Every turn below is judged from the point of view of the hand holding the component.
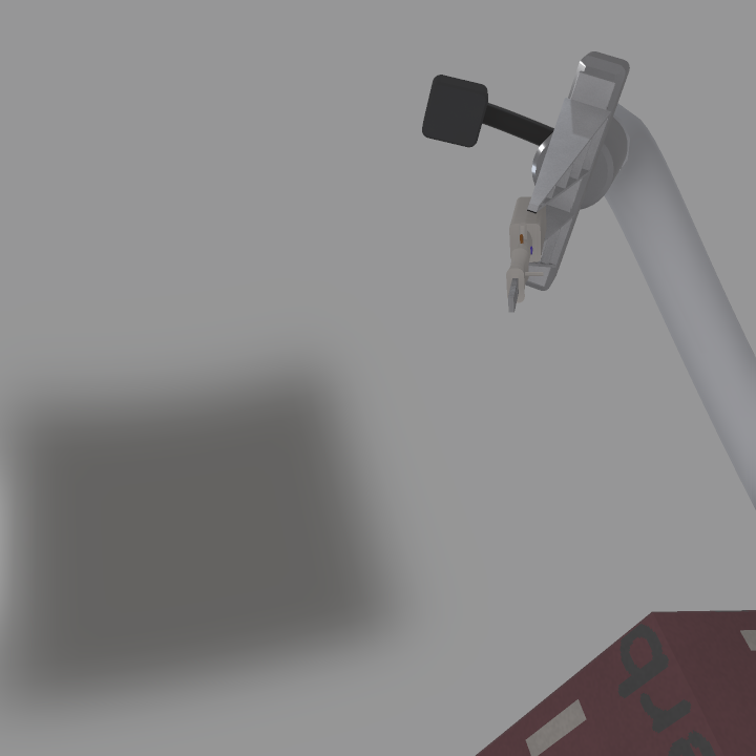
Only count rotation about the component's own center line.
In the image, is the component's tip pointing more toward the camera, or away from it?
toward
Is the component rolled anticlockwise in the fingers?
no
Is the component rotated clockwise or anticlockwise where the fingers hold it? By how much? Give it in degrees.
clockwise, 18.3°
